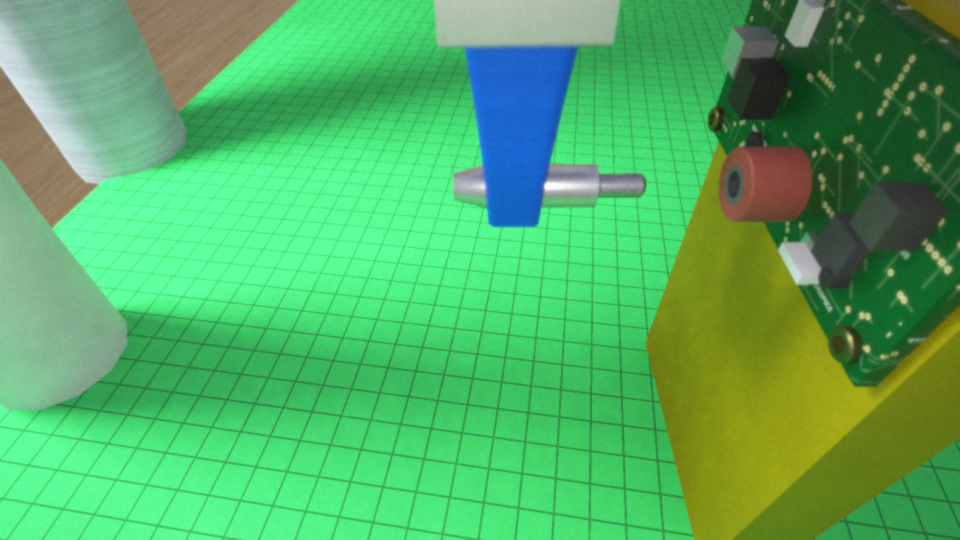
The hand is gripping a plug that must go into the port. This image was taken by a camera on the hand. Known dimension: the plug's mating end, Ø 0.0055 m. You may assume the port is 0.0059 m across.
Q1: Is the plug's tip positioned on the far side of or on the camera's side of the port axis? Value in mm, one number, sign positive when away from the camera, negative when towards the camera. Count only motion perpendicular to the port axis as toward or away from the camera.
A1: 1
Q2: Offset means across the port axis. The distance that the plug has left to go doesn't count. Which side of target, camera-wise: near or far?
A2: Far.
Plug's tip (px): (643, 185)
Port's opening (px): (734, 184)
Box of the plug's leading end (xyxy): [641, 176, 646, 194]
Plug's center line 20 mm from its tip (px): (554, 186)
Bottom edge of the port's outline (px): (733, 198)
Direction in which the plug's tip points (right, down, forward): [1.00, 0.00, -0.02]
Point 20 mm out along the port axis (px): (643, 185)
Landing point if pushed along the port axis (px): (731, 184)
